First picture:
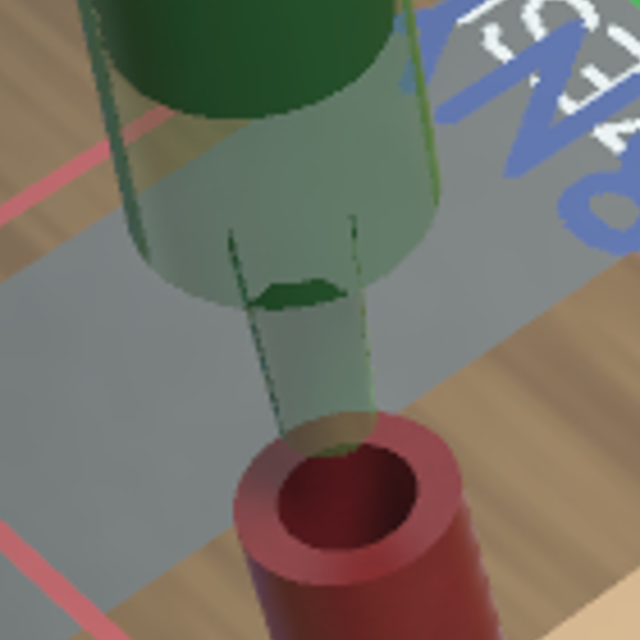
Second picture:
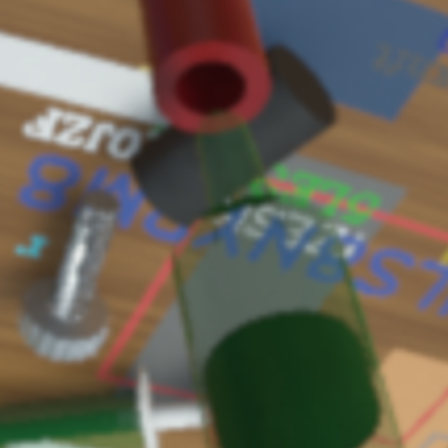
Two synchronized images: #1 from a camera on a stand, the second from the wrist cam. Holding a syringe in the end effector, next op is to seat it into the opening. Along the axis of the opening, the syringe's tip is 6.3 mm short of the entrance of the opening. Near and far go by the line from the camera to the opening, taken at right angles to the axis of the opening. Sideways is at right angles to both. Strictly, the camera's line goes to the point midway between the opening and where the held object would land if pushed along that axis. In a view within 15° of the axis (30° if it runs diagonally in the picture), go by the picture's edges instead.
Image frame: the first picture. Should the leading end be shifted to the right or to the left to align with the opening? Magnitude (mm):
Left, 0.1 mm
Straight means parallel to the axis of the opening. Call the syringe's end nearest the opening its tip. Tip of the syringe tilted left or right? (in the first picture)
Left
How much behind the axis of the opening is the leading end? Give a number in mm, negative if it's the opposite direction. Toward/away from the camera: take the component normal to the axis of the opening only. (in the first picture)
-0.2
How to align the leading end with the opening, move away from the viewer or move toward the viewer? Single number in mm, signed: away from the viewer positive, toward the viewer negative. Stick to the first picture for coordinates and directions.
0.2
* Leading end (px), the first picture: (327, 420)
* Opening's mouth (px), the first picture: (347, 496)
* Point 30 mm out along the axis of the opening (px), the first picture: (227, 90)
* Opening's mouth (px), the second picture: (210, 88)
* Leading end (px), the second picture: (221, 131)
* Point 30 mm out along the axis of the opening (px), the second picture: (250, 320)
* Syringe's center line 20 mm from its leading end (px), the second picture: (263, 283)
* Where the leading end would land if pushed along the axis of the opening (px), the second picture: (213, 89)
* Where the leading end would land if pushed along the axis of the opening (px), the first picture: (350, 499)
